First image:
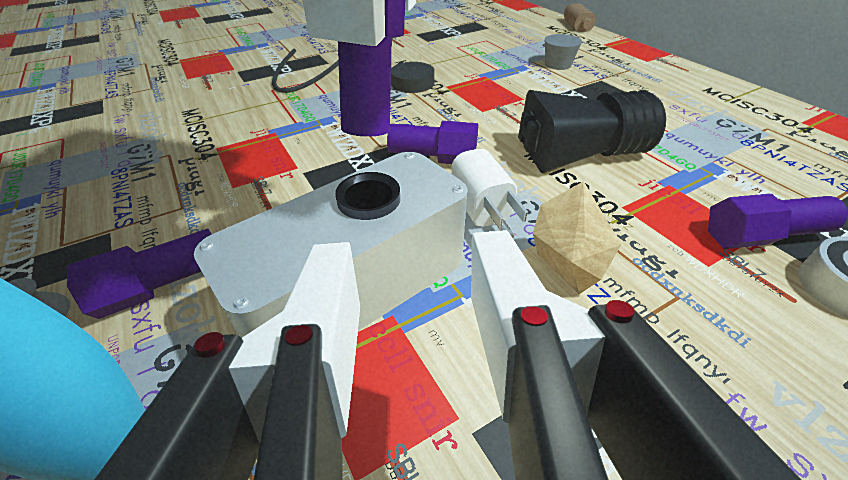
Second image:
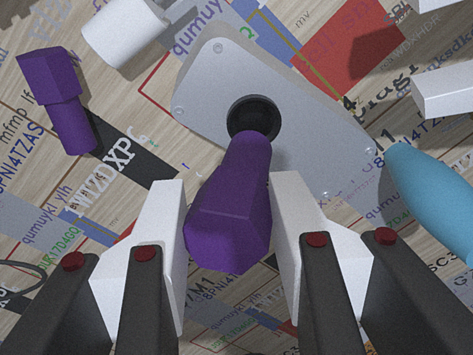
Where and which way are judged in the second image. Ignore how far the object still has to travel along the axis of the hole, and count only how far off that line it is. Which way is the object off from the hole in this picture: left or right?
left

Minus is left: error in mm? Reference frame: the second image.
-4.2 mm

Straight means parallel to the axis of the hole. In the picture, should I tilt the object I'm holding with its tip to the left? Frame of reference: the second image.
Yes

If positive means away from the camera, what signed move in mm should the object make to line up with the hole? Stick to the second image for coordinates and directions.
+1.1 mm

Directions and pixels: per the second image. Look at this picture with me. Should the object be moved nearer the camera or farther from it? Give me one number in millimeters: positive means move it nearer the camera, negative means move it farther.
-1.1 mm

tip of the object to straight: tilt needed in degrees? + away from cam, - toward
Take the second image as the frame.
-4°

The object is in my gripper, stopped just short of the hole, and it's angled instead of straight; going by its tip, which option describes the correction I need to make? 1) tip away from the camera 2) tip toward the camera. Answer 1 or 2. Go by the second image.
2
